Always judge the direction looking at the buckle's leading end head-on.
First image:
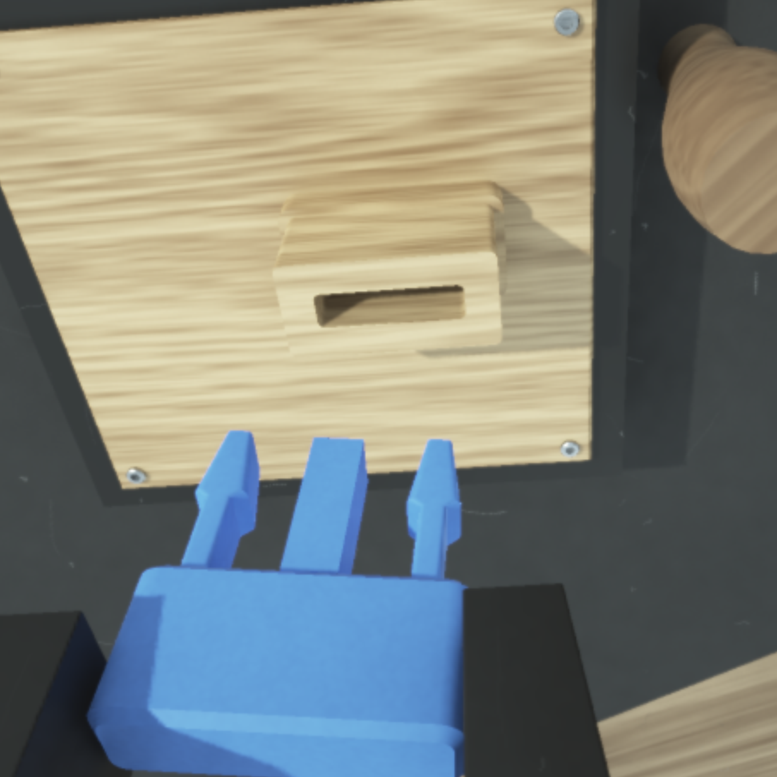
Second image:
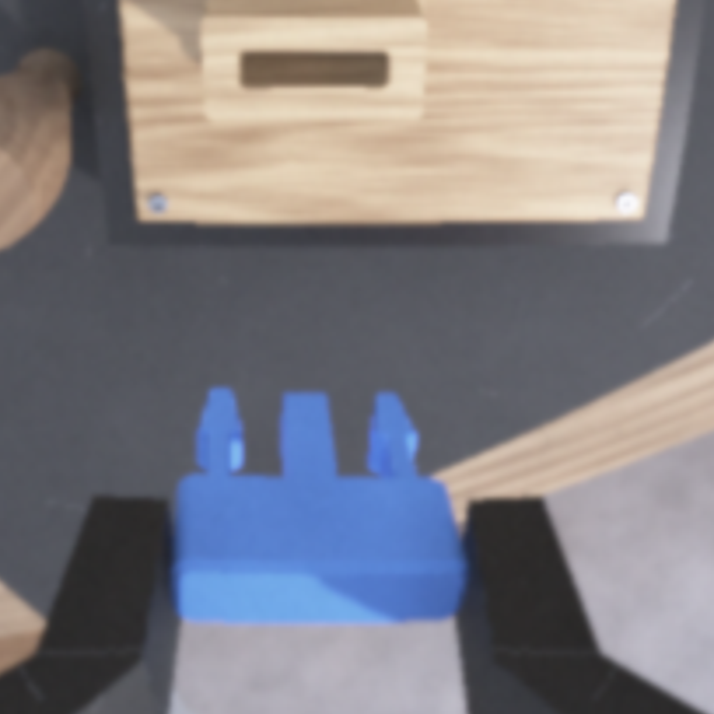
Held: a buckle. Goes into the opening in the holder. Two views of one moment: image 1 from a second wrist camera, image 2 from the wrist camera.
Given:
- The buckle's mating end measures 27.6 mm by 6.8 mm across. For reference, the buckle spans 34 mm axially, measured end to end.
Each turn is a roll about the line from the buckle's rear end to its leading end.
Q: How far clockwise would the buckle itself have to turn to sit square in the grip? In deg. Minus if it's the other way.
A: 5

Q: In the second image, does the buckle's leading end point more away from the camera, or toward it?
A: Away

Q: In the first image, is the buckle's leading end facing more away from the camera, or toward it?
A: Away
